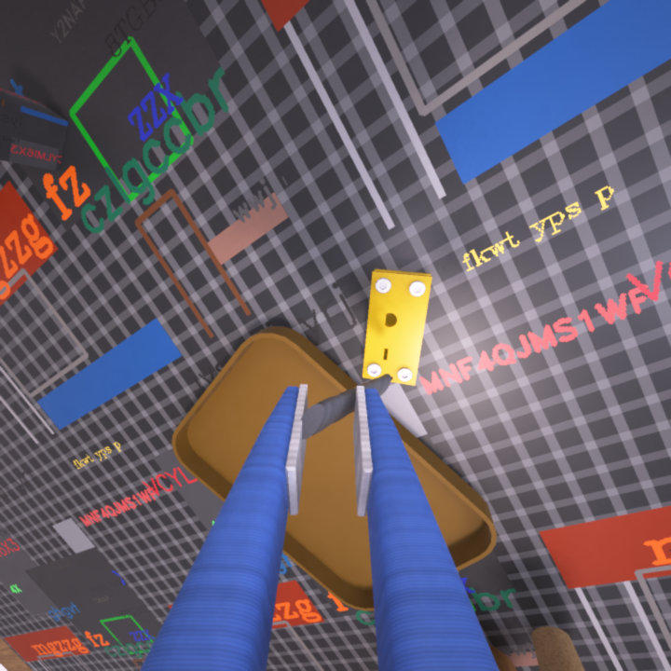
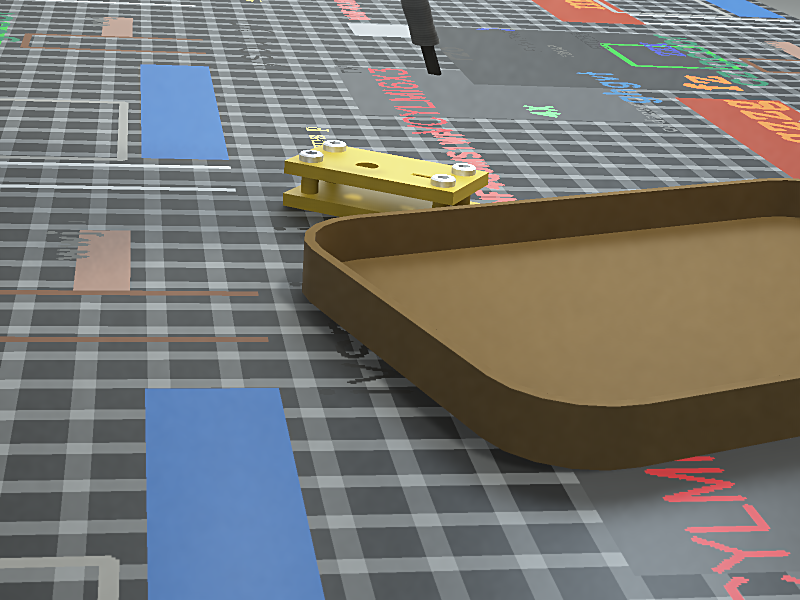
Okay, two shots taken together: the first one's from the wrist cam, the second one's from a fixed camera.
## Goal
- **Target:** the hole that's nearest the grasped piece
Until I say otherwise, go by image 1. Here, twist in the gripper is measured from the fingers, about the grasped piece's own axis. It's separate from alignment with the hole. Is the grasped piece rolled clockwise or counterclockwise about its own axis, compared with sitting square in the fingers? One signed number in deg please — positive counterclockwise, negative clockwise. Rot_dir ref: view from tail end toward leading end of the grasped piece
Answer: -35
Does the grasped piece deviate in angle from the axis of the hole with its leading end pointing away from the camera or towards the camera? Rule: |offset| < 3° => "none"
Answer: away
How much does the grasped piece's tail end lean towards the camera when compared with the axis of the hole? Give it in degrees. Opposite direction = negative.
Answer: 13
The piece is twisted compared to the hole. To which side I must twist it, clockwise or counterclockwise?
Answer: Counterclockwise
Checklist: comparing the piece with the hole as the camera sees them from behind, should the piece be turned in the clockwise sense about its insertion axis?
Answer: No
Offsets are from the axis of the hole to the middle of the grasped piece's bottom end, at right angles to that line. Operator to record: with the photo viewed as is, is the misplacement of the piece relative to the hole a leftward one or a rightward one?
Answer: Rightward
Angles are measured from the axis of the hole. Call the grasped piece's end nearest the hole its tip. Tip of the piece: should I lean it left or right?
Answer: Left.
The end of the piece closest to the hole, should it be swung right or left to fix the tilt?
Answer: It should be swung left.
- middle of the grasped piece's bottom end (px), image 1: (388, 381)
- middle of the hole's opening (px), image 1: (385, 354)
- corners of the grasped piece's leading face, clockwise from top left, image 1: (391, 376), (393, 377), (386, 387), (384, 385)
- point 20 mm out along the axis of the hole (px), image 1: (381, 371)
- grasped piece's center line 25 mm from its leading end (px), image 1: (364, 394)
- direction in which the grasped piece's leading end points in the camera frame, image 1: [0.45, -0.02, 0.89]
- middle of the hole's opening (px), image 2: (421, 175)
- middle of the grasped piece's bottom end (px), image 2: (434, 74)
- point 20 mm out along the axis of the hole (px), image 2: (426, 105)
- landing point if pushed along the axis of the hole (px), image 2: (427, 173)
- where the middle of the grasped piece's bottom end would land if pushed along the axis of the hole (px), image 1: (393, 355)
